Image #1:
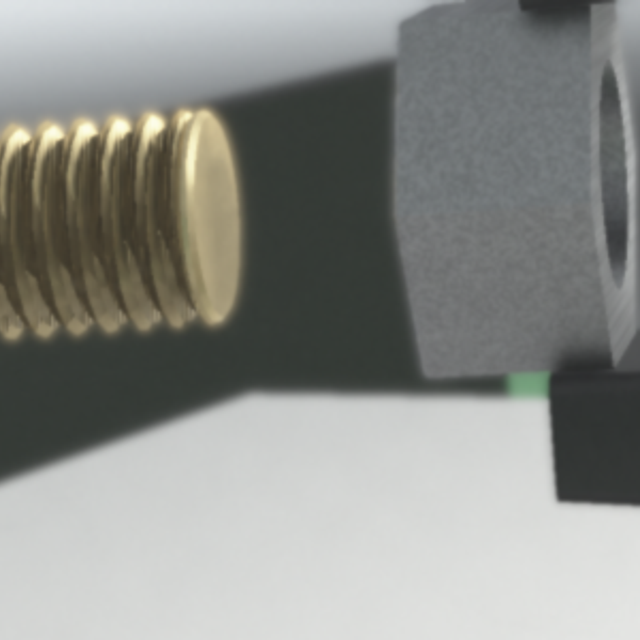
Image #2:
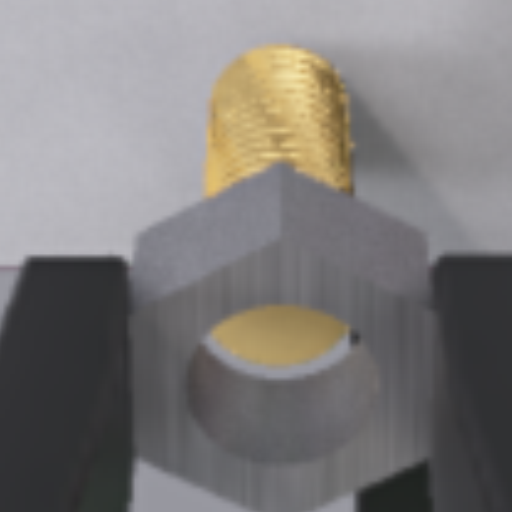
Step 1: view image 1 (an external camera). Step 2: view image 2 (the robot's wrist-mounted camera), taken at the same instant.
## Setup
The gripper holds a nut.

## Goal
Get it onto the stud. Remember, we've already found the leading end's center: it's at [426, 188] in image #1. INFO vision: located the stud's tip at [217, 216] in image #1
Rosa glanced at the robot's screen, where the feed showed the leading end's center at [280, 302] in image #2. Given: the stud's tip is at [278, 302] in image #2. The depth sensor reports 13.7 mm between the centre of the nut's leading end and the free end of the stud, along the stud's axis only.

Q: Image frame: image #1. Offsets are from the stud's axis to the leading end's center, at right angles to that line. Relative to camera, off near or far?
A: Far
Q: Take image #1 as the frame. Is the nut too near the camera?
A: No
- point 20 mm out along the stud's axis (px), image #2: [278, 420]
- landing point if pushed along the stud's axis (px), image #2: [280, 226]
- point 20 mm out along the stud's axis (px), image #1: [494, 194]
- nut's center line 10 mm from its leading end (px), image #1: [563, 178]
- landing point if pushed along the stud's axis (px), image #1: [242, 202]
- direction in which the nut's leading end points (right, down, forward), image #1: [-0.95, 0.03, 0.32]
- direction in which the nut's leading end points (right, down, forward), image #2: [0.02, -0.54, 0.84]
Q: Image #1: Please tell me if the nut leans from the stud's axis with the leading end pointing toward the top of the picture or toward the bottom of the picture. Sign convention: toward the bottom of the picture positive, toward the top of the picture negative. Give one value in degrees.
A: -0.3
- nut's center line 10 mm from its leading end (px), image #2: [281, 364]
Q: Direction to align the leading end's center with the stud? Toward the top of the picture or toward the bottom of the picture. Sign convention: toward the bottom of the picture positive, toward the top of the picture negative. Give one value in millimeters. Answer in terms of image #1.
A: +0.8
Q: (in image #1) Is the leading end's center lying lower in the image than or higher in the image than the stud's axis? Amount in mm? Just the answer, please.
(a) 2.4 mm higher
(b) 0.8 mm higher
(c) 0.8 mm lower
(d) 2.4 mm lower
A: b
